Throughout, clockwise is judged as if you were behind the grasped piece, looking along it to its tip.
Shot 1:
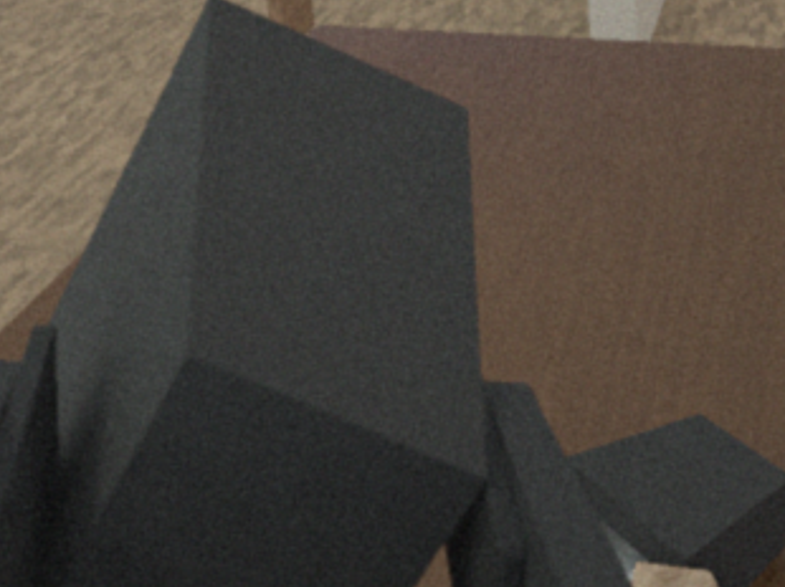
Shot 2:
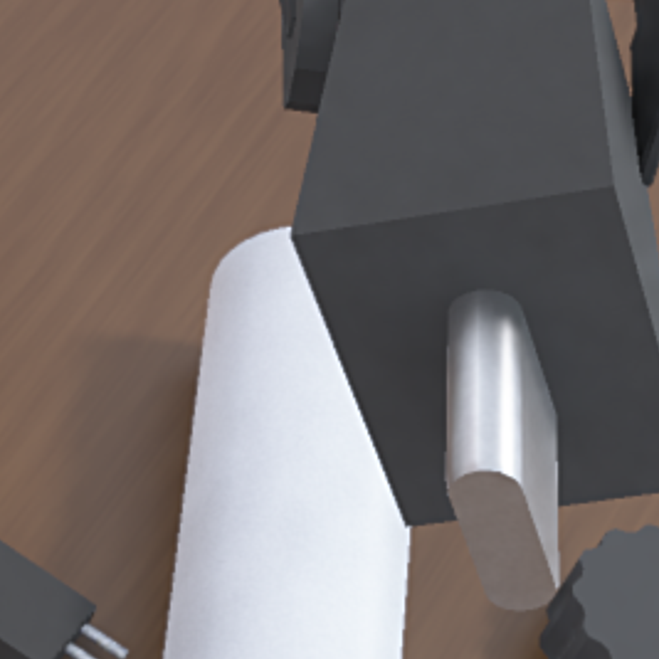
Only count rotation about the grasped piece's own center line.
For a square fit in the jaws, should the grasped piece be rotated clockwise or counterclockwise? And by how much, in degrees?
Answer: 24 degrees counterclockwise
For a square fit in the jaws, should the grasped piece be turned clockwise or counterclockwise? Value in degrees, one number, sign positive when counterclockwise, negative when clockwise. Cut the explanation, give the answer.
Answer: 24
